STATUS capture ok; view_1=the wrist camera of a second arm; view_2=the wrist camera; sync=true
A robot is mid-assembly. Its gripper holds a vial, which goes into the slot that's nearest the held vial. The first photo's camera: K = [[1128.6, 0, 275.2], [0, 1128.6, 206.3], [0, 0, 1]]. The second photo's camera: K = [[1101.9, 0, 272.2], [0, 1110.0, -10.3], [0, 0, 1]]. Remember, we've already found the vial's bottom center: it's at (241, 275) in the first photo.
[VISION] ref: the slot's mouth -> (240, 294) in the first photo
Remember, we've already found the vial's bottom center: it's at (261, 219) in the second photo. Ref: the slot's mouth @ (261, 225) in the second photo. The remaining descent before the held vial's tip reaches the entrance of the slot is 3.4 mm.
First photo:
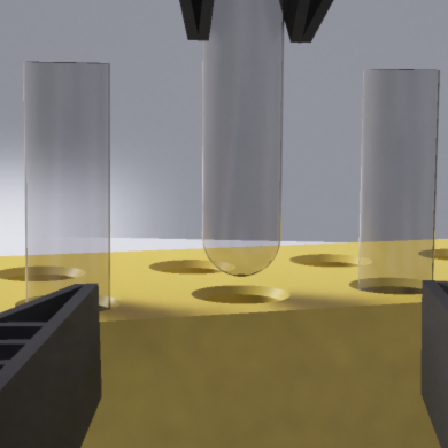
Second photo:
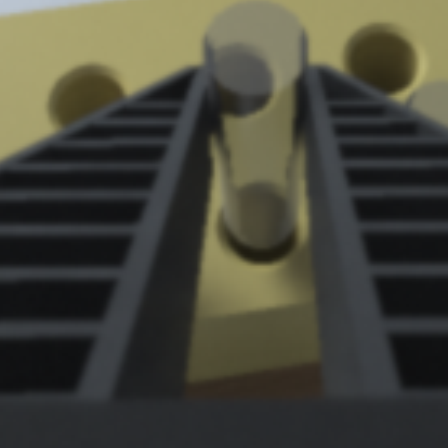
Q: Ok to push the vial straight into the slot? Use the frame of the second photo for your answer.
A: Yes. It's lined up and straight, so slide it straight in.

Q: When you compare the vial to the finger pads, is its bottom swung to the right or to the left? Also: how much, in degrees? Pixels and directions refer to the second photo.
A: 0°

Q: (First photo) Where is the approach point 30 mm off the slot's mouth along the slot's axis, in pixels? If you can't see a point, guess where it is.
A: (242, 128)

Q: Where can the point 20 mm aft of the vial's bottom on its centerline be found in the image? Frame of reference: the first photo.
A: (242, 165)

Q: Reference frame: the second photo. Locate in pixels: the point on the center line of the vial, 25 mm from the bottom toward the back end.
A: (260, 174)

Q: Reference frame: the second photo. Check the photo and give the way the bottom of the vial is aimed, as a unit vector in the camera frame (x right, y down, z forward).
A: [0.00, 0.49, 0.87]

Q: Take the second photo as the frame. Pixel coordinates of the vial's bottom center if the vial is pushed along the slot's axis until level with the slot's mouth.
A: (262, 225)

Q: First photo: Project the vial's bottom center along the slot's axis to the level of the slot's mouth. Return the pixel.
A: (240, 294)

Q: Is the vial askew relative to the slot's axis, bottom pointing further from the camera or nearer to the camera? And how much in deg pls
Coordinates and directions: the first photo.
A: 0°
